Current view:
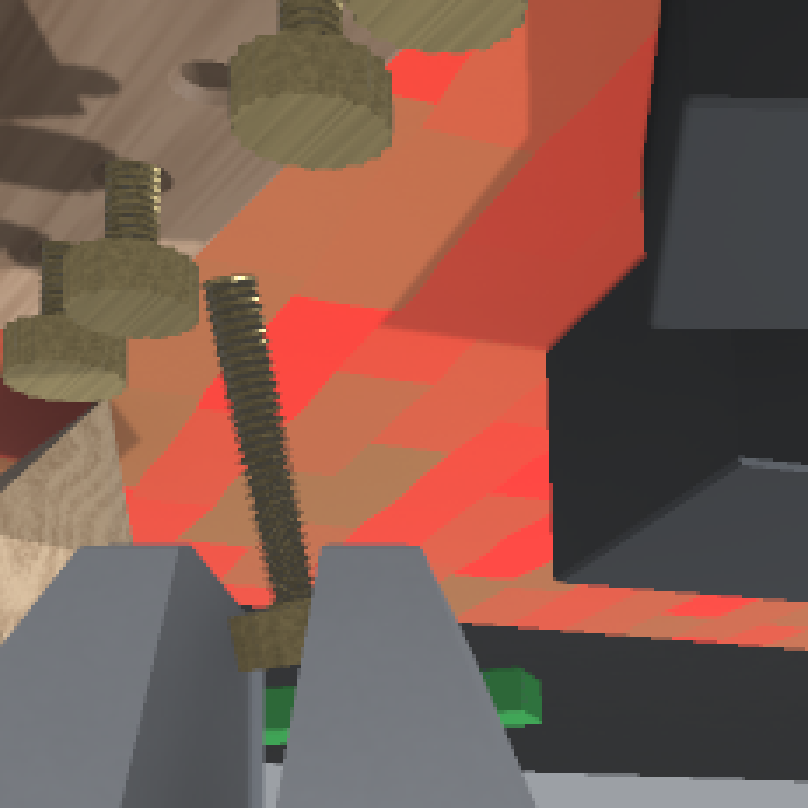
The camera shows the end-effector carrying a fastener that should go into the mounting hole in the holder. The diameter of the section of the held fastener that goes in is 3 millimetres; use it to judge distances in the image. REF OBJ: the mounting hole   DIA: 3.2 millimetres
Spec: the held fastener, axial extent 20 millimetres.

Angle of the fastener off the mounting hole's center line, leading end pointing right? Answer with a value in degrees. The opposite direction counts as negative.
-11.3
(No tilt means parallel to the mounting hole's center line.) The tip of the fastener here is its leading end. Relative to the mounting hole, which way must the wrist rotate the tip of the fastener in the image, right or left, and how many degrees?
Right, 11.3 degrees
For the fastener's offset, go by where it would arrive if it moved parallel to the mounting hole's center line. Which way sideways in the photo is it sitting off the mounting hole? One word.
right
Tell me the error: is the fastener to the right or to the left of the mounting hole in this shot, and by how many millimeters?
To the right, 0.8 millimeters
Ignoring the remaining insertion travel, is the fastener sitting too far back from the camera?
Yes.
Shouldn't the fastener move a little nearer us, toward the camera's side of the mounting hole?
Yes
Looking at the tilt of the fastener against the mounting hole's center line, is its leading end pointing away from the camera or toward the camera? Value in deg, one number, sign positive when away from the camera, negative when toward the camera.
-14.7
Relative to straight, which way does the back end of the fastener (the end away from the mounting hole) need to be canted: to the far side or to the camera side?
Camera side
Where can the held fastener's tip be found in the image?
(228, 279)
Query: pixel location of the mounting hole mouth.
(212, 84)
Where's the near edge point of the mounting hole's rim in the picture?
(212, 67)
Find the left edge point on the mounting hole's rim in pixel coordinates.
(179, 80)
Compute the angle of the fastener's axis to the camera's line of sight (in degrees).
81.4 deg
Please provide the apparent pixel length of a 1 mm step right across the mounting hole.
20.6
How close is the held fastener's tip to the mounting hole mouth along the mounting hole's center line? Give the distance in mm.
9.3 mm
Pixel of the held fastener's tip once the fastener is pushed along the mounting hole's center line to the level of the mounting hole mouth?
(227, 113)
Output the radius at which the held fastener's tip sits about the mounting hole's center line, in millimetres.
3.0 mm
